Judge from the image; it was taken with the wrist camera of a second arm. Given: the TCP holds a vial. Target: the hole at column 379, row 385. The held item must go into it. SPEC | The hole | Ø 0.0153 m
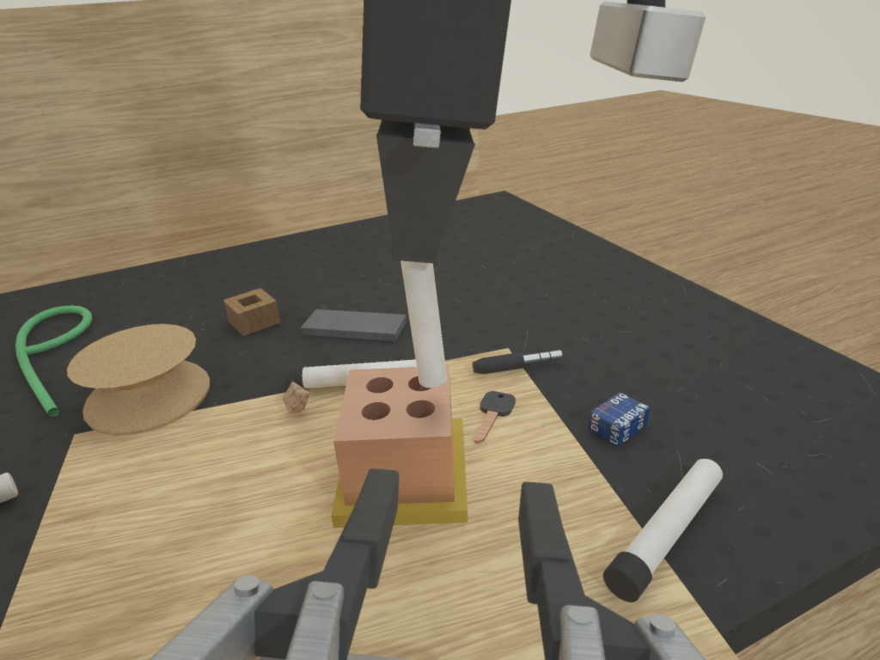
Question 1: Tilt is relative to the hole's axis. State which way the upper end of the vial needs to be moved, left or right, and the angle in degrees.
Right, 3 degrees
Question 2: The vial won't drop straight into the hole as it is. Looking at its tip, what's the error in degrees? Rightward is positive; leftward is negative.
+3°
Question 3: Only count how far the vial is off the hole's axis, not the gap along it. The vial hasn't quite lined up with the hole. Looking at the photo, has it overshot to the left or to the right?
It has overshot to the right.
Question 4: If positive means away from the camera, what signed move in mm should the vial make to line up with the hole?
+17.6 mm
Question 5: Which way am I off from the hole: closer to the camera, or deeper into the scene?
Closer to the camera.
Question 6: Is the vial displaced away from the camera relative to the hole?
No
